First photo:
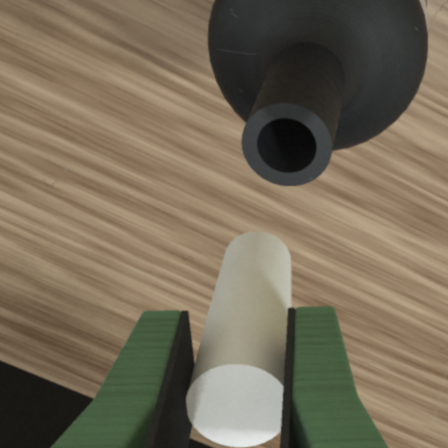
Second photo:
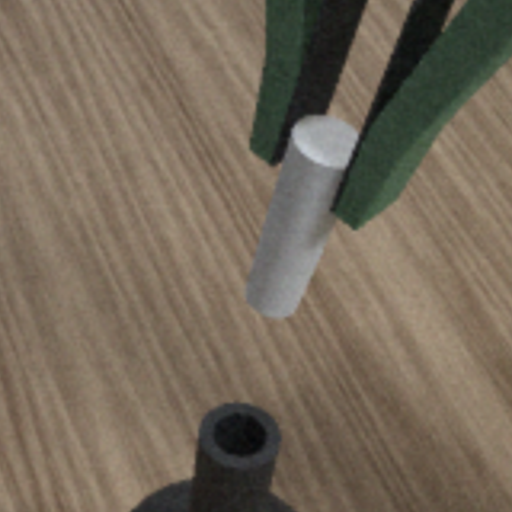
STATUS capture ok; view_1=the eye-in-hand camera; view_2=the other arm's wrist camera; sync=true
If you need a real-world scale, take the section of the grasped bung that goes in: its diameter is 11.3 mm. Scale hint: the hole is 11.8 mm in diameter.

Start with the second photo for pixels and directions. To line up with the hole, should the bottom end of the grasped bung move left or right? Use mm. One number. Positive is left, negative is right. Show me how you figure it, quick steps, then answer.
Tip at (271, 297), hole at (239, 434)
Gap along the axis ≈ 41.6 mm
Pushed straight in, it lands at (245, 436)
Its miss has a component of 6.1 px right
Scale that way ≈ 4.63 px/mm
Offset = 6.1 / 4.63 = 1.3 mm
Answer: +1.3
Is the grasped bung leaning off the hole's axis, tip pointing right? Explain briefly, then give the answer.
Tip at (271, 297)
30 mm back along its center line: (320, 165)
If it were straight, that would be at (296, 161)
The difference has a component of 24.7 px right
At about 6.25 px/mm, that's 24.7 / 6.25 = 4.0 mm
Its rear end leans asin(4.0 / 30) = 8° that way, so its tip points left
Answer: No
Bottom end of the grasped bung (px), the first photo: (257, 260)
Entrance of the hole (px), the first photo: (286, 146)
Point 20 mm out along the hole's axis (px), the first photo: (271, 195)
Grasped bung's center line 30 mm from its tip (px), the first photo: (241, 381)
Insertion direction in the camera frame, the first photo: [0.09, -0.53, 0.84]
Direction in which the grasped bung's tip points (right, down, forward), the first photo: [-0.01, -0.46, 0.89]
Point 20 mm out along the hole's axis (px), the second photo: (250, 373)
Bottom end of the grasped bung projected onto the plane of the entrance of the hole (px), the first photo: (292, 143)
